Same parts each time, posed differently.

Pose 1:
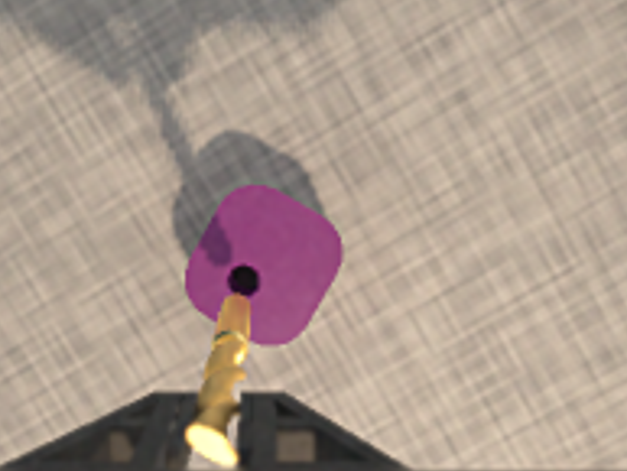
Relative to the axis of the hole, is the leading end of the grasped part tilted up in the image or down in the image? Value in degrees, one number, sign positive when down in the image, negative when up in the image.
-4
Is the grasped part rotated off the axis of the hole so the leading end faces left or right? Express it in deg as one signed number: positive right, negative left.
-2
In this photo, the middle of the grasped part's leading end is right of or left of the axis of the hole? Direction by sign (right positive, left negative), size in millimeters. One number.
-0.1
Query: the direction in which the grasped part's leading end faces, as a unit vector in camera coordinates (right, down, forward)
[0.00, -0.22, 0.97]
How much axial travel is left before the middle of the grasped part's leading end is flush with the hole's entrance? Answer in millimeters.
Hard to tell from nearly end-on: probably 6 to 30 mm. A look from the side would help.

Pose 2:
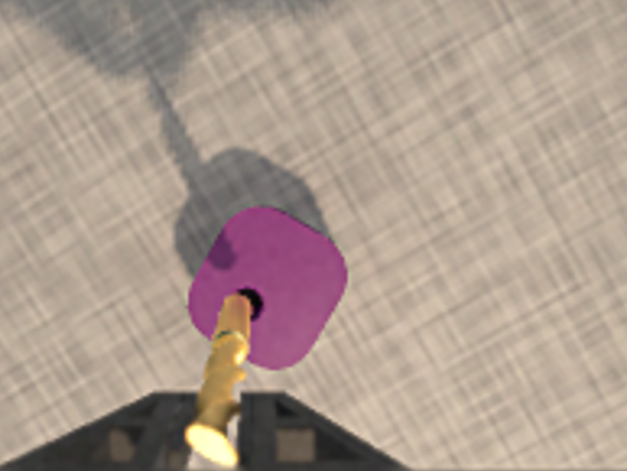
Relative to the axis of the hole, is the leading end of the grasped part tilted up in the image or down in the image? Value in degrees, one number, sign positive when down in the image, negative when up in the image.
-3
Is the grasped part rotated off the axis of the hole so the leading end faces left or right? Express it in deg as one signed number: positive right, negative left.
-3
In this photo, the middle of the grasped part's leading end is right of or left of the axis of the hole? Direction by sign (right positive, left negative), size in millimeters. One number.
-1.2
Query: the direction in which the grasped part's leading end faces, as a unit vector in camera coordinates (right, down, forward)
[0.00, -0.22, 0.97]
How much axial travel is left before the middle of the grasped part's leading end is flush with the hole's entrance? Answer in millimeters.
Hard to tell from nearly end-on: probably 3 to 26 mm. A look from the side would help.

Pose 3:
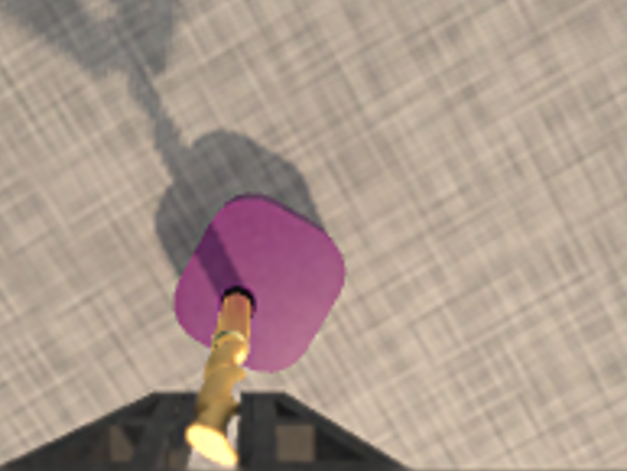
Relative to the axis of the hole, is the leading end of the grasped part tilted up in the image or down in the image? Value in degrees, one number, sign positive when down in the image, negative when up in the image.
0
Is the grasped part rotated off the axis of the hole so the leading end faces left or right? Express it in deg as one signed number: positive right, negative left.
0
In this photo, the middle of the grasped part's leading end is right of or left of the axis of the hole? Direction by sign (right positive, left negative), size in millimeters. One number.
0.0
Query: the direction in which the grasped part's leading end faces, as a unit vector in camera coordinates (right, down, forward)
[0.00, -0.22, 0.97]
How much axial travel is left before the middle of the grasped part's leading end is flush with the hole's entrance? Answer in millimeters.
Hard to tell from nearly end-on: probably 0 to 11 mm. A look from the side would help.

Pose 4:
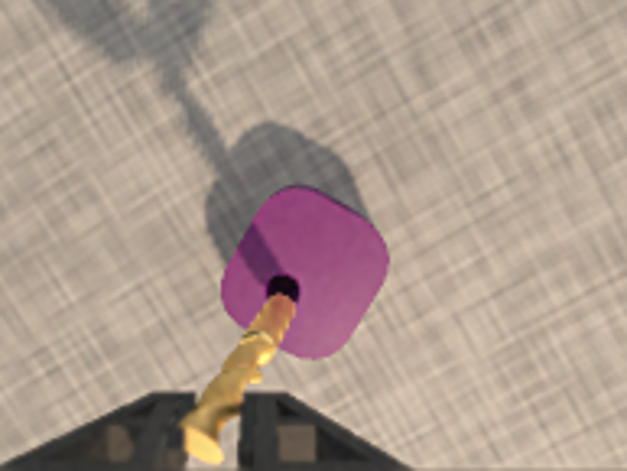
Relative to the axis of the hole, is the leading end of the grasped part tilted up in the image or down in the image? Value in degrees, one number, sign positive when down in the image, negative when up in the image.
0
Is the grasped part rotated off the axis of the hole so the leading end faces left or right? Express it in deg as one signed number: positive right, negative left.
4
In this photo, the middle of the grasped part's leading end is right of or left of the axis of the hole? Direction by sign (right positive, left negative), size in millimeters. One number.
0.0
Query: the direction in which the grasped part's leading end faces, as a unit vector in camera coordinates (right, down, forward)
[0.14, -0.22, 0.97]
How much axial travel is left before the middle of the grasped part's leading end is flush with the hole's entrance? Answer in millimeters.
Hard to tell from nearly end-on: probably 0 to 17 mm. A look from the side would help.

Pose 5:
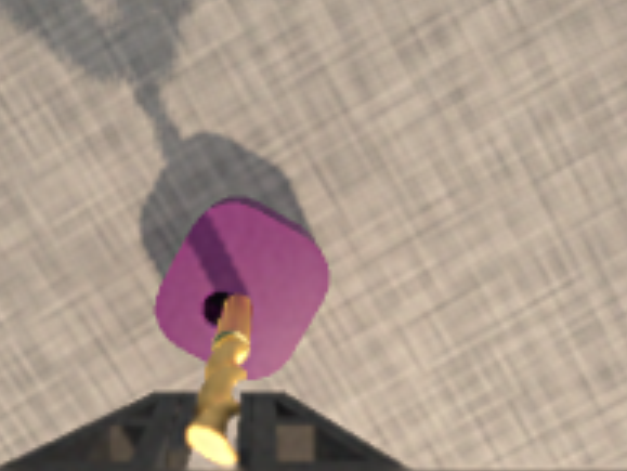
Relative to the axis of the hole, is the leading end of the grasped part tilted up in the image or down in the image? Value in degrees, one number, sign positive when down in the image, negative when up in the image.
0
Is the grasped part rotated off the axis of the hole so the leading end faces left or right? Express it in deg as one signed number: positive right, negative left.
0
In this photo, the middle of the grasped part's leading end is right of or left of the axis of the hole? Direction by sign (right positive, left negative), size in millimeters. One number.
5.1
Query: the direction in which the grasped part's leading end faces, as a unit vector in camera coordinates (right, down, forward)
[0.01, -0.22, 0.97]
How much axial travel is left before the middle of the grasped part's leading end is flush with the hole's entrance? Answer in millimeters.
Hard to tell from nearly end-on: probably 0 to 7 mm. A look from the side would help.

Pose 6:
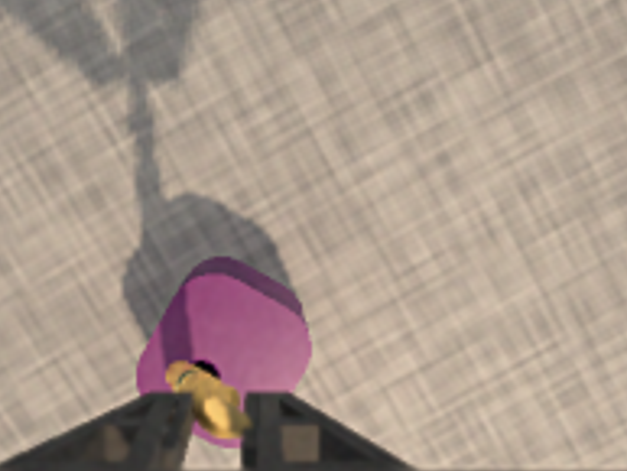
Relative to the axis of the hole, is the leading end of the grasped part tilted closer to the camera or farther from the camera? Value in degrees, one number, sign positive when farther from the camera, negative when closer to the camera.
15
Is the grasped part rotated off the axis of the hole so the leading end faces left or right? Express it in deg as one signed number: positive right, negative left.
-5
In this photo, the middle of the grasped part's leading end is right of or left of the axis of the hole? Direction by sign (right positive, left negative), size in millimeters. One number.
-5.3
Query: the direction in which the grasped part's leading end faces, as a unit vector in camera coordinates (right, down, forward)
[-0.17, 0.00, 0.98]
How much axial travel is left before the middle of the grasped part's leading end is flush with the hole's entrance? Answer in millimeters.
Hard to tell at this size: probably 0 to 5 mm. A closer look would settle it.

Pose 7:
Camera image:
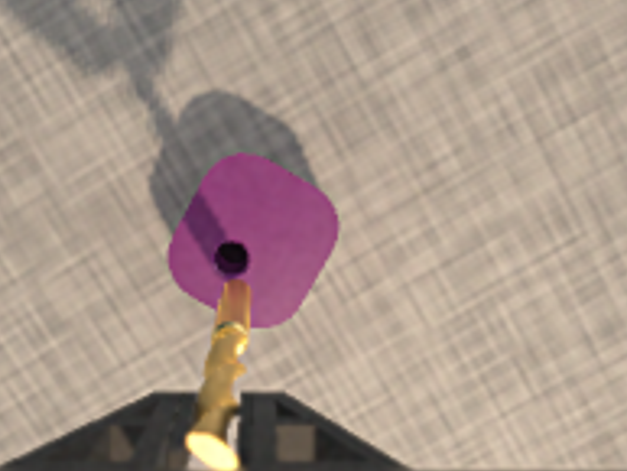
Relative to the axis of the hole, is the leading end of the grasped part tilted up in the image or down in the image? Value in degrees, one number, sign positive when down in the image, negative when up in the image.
-3
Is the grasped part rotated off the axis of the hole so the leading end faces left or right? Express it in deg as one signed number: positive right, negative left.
0
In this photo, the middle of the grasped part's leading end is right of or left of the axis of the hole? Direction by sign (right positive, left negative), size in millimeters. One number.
1.8
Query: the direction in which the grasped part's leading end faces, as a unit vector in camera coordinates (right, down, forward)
[0.00, -0.27, 0.96]
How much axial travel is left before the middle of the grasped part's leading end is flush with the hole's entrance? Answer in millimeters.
Hard to tell from nearly end-on: probably 0 to 14 mm. A look from the side would help.

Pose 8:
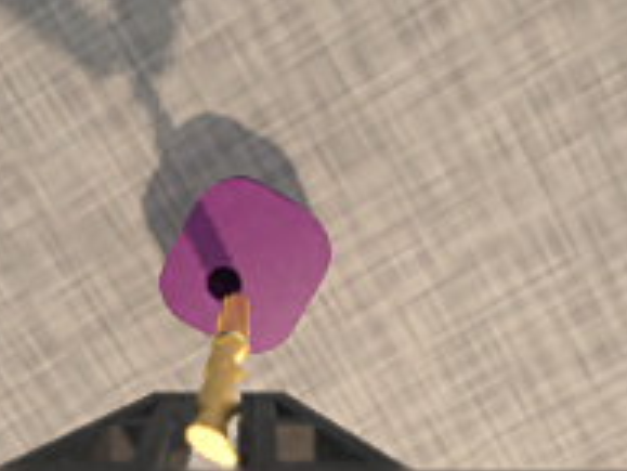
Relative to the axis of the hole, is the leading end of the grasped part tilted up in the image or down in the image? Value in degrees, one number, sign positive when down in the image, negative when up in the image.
0
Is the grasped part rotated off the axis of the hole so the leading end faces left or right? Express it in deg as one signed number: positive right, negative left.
0
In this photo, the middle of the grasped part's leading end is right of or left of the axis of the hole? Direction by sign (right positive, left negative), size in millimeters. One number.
3.8
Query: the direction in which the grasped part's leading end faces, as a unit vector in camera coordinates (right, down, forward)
[0.00, -0.22, 0.97]
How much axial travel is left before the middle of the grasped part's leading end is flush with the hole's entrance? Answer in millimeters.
Hard to tell from nearly end-on: probably 0 to 12 mm. A look from the side would help.
